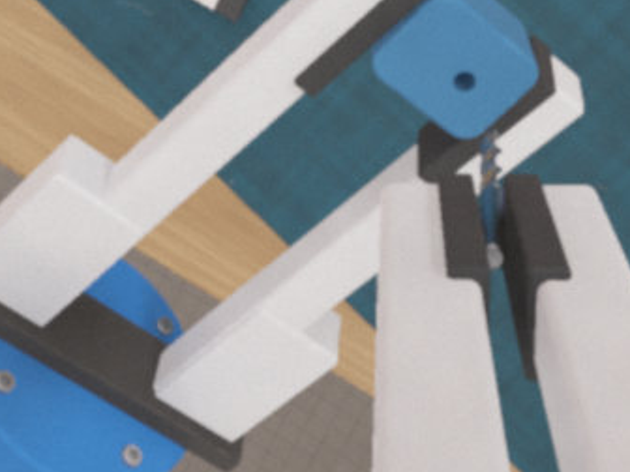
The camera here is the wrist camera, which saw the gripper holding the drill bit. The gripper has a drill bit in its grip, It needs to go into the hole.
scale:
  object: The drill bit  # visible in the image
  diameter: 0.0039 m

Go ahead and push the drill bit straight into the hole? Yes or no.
No. Swing the drill bit's tail end 4° right and 16° farther from the camera, pivoting on its leading end. Move the drill bit 2.4 mm left and 7.0 mm closer to the camera. Then push it straight in.
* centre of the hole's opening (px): [464, 81]
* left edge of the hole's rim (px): [453, 84]
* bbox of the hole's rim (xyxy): [453, 71, 476, 91]
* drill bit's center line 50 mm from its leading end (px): [491, 250]
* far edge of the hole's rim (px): [466, 91]
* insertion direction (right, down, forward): [-0.05, -0.43, 0.90]
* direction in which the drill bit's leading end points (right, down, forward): [0.08, -0.19, 0.98]
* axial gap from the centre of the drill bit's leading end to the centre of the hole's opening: 10.1 mm
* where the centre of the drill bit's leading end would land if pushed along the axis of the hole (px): [484, 110]
